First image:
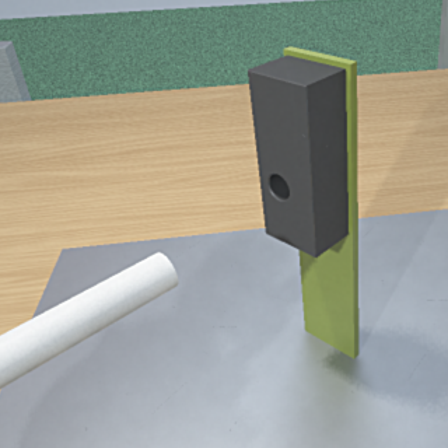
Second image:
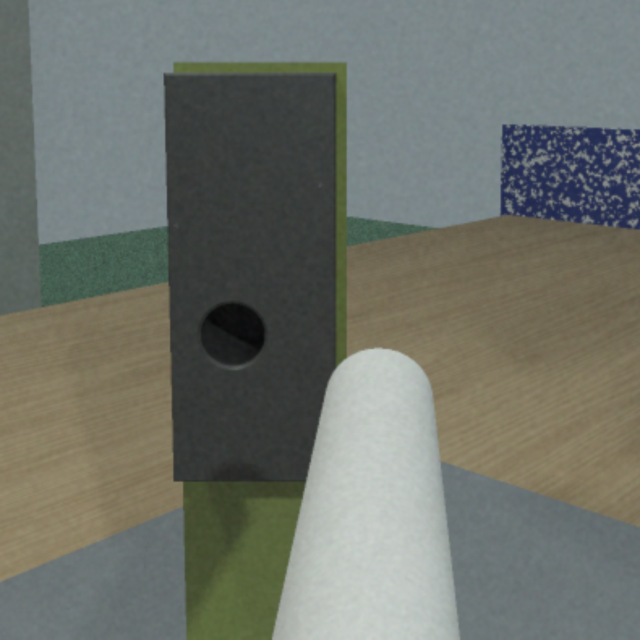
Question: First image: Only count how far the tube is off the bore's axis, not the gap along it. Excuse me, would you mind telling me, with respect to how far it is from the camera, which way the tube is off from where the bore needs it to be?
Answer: Too near the camera
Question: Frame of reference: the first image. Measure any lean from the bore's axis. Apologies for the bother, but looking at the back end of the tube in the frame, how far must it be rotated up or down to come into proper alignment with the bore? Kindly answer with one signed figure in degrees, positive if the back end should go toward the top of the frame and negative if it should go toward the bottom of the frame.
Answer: -2°
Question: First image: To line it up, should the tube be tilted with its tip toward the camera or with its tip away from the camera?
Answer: Tilt it 3° with its tip away from the camera.
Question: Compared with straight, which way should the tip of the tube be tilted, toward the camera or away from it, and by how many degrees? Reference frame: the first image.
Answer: Away from the camera, 3°
